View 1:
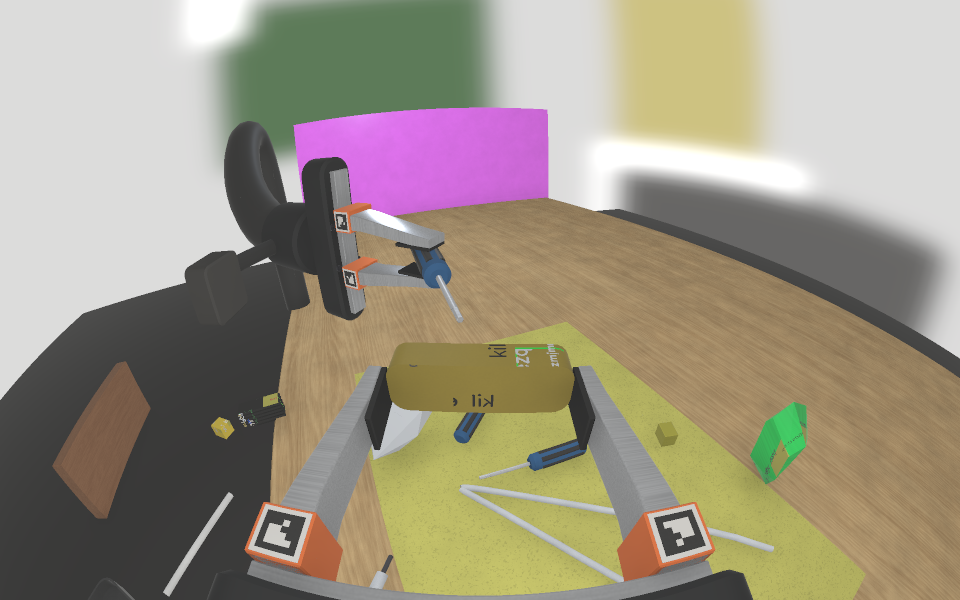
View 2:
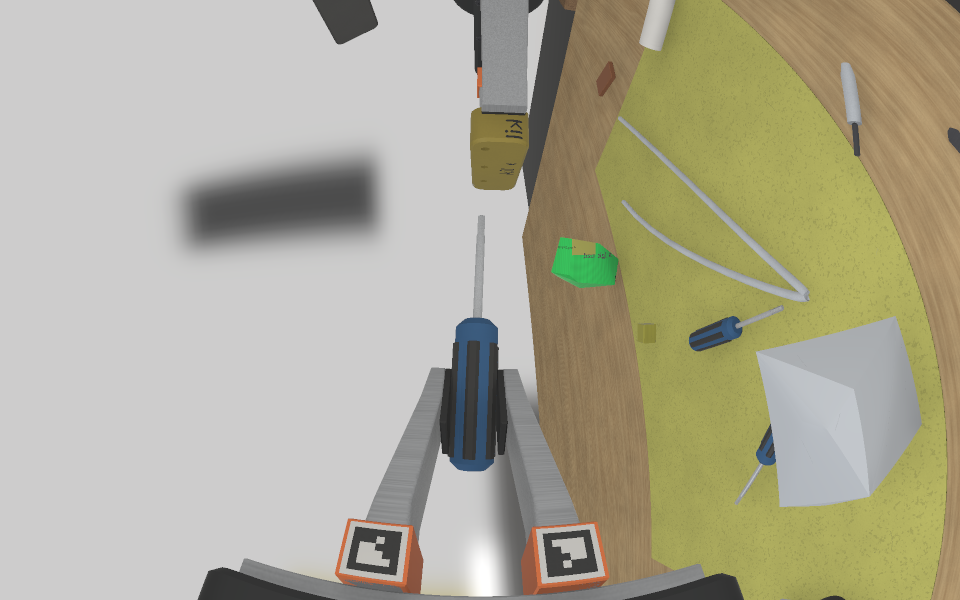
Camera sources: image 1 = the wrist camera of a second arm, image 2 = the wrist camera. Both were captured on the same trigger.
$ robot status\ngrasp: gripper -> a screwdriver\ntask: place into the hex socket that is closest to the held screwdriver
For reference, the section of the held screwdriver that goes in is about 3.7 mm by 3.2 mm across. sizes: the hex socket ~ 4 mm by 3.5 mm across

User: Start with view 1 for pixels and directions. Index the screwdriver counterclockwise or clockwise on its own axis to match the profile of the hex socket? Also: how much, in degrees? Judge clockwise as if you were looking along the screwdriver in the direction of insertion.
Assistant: Unclear from this view: probably between 8° clockwise and 23° counterclockwise. A closer look or another angle would help.

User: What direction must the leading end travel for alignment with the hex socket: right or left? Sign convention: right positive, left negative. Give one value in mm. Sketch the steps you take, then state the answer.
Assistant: Leading end at (460, 320), hex socket at (469, 354)
Gap along the axis ≈ 26.2 mm
Pushed straight in, it lands at (456, 352)
Its miss has a component of 13.7 px left
Scale that way ≈ 2.4 px/mm
Offset = 13.7 / 2.4 = 5.7 mm
So: 5.7

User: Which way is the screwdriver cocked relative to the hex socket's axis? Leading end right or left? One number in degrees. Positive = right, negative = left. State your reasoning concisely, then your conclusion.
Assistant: Leading end at (460, 320)
50 mm back along its center line: (438, 277)
If it were straight, that would be at (466, 276)
The difference has a component of 27.5 px left
At about 1.66 px/mm, that's 27.5 / 1.66 = 16.6 mm
Its tail end leans asin(16.6 / 50) = 19° that way, so its leading end points right
So: 19

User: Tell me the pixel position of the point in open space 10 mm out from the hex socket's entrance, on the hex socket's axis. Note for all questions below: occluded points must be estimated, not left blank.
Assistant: (470, 340)

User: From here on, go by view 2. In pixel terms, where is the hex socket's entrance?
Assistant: (484, 167)

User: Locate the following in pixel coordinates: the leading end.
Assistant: (481, 216)

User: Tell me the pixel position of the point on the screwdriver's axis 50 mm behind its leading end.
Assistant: (477, 323)

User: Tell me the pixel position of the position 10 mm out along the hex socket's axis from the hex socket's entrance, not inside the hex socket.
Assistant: (484, 186)

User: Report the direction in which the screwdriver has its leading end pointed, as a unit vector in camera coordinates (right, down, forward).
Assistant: [0.04, -0.95, 0.31]

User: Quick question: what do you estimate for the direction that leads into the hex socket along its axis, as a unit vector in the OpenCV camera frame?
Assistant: [0.02, -1.00, -0.02]

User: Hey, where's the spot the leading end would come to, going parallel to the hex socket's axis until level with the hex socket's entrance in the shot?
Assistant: (482, 162)
